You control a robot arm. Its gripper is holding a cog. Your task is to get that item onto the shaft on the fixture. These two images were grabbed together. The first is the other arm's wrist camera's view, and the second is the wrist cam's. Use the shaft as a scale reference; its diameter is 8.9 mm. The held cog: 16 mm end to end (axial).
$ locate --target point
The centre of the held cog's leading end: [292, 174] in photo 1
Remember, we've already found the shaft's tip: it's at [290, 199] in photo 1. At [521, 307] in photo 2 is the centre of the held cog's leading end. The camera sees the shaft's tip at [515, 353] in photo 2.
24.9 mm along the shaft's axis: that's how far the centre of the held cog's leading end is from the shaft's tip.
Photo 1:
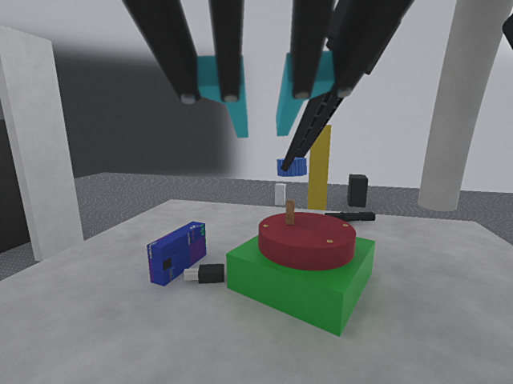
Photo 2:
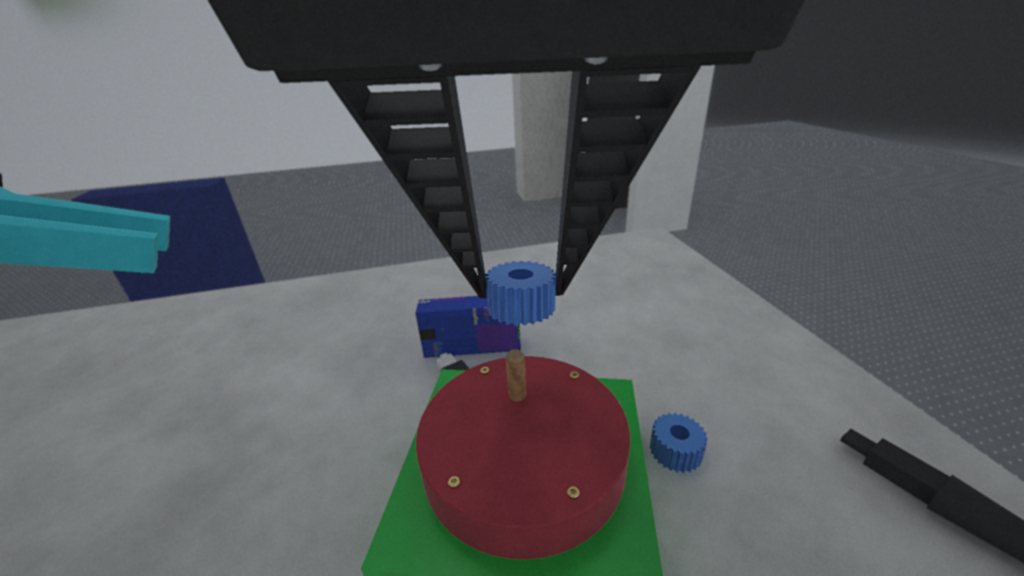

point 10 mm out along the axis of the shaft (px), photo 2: [514, 336]
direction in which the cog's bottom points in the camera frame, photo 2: [0.02, 0.90, 0.43]
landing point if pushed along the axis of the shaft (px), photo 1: [291, 198]
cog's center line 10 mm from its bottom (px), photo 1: [291, 164]
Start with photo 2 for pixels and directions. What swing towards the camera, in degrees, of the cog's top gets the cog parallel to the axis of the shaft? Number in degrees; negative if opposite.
4.4
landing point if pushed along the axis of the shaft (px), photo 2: [523, 353]
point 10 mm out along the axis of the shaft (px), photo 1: [290, 190]
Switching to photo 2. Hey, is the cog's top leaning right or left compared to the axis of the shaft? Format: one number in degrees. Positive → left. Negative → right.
-1.4
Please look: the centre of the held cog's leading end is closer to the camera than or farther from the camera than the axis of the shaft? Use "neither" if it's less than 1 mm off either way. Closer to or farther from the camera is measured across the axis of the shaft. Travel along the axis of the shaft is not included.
neither
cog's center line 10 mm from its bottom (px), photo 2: [520, 287]
